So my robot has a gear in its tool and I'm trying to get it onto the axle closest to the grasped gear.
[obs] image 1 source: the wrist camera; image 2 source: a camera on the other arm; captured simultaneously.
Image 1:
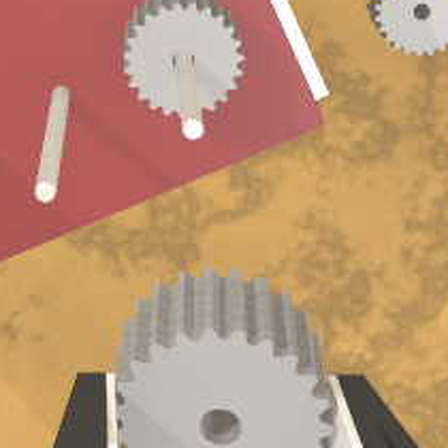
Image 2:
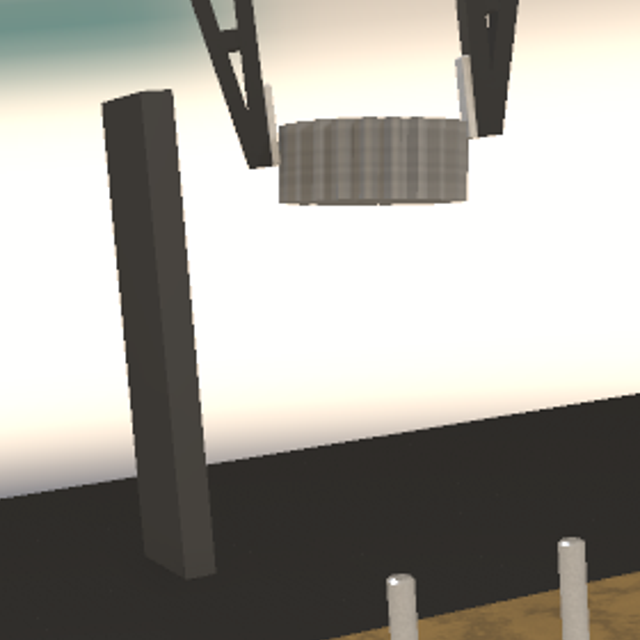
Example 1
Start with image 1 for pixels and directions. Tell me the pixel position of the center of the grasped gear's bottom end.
(219, 358)

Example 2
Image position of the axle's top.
(193, 130)

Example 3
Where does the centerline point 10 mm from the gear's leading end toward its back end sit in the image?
(220, 408)

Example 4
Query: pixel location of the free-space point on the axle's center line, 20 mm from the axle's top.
(199, 176)

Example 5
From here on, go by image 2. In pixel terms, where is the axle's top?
(400, 577)

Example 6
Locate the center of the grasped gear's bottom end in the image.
(372, 202)

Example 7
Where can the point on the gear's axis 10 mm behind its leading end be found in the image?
(372, 145)

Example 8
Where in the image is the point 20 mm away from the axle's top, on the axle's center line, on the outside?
(392, 469)

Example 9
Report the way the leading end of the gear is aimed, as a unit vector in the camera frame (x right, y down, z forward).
[0.01, 0.99, 0.11]

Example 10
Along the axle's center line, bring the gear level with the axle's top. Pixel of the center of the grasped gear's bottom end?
(397, 570)

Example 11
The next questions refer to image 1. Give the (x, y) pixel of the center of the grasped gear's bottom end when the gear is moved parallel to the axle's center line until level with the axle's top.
(192, 150)

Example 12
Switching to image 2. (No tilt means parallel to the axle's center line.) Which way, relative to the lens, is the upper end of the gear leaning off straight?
Away from the lens

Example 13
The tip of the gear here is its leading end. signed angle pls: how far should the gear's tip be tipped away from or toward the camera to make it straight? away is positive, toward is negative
+3°

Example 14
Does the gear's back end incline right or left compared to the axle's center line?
right

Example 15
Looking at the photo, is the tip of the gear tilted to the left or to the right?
To the left.

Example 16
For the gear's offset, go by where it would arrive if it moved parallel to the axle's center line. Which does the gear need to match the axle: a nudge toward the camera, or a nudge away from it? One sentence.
It needs a nudge toward the camera.

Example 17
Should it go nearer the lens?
Yes

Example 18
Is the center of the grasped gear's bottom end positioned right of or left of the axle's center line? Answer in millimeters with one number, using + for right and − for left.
-0.3
